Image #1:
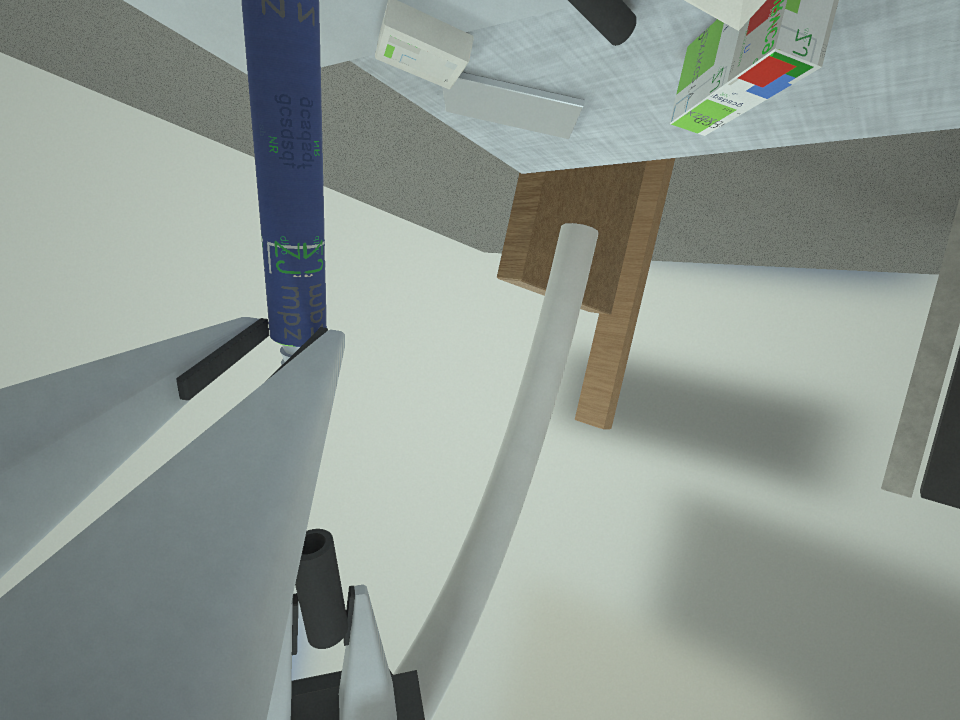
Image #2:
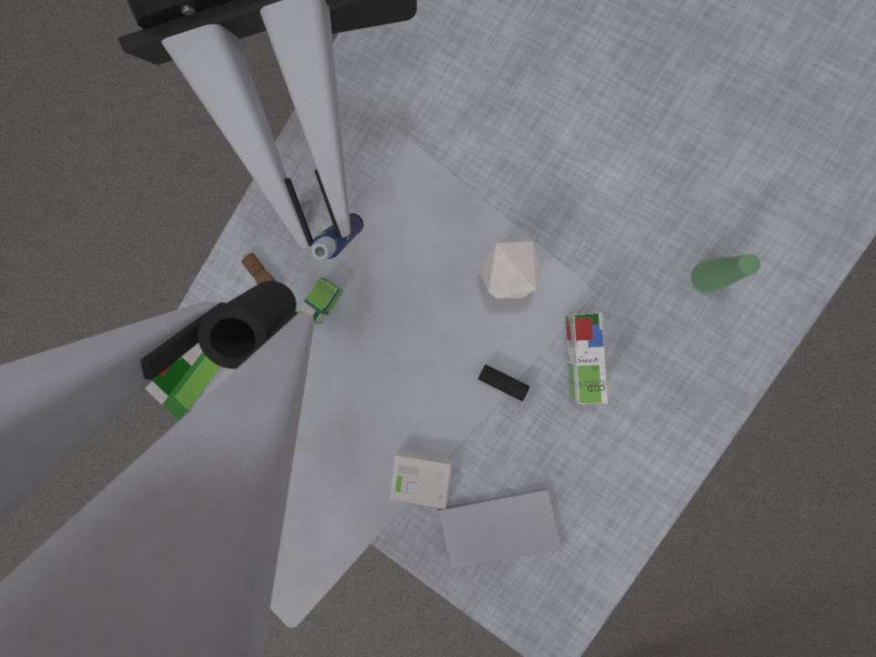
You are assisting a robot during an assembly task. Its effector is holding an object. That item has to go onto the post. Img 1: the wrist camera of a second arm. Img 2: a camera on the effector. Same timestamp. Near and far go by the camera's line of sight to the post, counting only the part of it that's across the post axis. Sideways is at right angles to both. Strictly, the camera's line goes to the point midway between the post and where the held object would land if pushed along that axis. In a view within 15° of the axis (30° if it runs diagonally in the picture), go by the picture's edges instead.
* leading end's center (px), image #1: (310, 543)
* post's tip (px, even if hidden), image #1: (301, 385)
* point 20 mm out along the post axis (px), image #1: (304, 441)
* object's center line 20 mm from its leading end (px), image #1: (318, 584)
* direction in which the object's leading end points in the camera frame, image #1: [-0.01, -0.92, -0.38]
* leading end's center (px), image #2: (272, 303)
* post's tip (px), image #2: (319, 251)
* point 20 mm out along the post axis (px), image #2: (309, 260)
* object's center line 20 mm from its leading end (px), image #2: (258, 316)
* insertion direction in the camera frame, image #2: [-0.03, -0.37, 0.93]
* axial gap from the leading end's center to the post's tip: 68.9 mm
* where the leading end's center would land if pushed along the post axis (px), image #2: (319, 260)
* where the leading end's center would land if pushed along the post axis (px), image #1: (301, 377)
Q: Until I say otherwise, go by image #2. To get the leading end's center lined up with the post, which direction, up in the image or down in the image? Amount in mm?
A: up, 4.3 mm
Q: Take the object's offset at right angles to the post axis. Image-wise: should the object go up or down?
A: Up
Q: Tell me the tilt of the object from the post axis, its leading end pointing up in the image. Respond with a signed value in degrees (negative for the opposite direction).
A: -6
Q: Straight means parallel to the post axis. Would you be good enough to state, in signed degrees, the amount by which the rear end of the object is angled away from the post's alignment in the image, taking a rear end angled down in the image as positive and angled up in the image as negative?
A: -6°
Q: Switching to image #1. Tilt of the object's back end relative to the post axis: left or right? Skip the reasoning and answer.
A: right
